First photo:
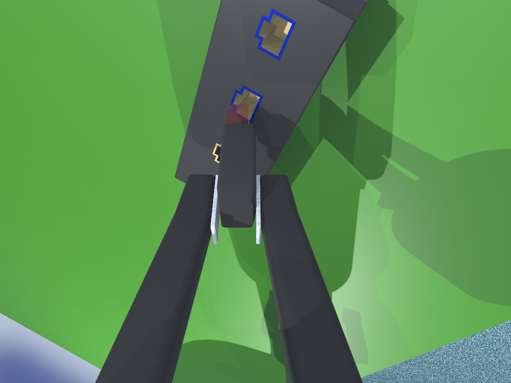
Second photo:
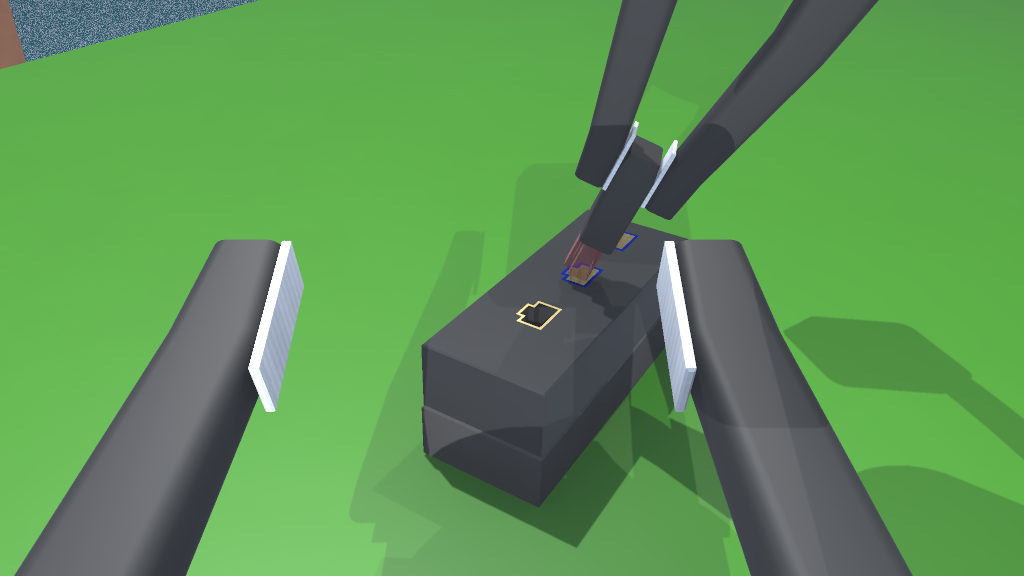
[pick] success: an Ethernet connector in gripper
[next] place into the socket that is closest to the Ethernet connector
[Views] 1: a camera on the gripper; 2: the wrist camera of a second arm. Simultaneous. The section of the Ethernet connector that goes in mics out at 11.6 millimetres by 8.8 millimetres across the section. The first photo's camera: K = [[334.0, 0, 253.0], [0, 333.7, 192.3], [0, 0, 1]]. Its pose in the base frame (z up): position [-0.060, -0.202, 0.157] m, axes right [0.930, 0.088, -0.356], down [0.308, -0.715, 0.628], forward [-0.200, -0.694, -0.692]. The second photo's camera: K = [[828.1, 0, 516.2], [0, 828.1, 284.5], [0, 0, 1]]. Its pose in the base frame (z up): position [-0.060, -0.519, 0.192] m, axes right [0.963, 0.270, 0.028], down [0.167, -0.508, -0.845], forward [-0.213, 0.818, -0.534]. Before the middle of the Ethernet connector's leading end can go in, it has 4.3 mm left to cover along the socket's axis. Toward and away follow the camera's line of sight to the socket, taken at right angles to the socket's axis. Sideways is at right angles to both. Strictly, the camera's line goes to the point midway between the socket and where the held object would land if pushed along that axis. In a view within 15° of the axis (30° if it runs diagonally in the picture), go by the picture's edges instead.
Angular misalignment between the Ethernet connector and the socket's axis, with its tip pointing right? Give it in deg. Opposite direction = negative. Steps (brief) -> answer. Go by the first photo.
Tip at (240, 115)
50 mm back along its center line: (236, 211)
If it were straight, that would be at (178, 192)
The difference has a component of 56.7 px right
At about 3.25 px/mm, that's 56.7 / 3.25 = 17.4 mm
Its back end leans asin(17.4 / 50) = 20° that way, so its tip points left
Answer: -20
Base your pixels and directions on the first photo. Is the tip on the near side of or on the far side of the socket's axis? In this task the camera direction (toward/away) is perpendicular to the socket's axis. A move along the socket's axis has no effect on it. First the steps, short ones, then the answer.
The first photo: tip at (240, 115), socket at (247, 105)
The second photo: tip at (579, 268), socket at (582, 274)
Let g be the gap along the axis, d the offset away from the first photo's camera, and s the offset to the right in the first photo
s ≈ 0.8 mm
In the first photo it looks 5.0 mm out along the axis: 0.57 g + 0.82 d = 5.0
In the second photo it looks 2.2 mm out along the axis: 0.85 g - 0.4 d - 0.33 s = 2.2
Solving: g = 4.3 mm, d = 3.1 mm
Answer: Far side
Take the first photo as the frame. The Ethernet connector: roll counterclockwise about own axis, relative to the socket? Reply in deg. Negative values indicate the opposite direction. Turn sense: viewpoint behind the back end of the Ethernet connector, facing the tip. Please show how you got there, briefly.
Across its tip, its midline runs from (230, 115) to (251, 115)
Matched to the socket, that would run from (230, 112) to (251, 118)
So it's rolled about 20° counterclockwise
Answer: 20
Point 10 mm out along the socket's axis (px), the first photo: (237, 116)
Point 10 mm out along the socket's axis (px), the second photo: (584, 250)
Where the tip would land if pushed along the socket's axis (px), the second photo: (578, 278)
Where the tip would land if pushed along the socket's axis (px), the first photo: (244, 111)
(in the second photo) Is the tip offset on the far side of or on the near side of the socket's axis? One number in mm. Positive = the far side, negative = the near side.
-2.9
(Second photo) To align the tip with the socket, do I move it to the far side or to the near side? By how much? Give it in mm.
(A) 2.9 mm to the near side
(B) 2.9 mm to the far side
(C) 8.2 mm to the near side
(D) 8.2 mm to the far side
B
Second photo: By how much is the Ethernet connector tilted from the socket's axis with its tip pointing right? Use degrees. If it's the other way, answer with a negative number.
-20
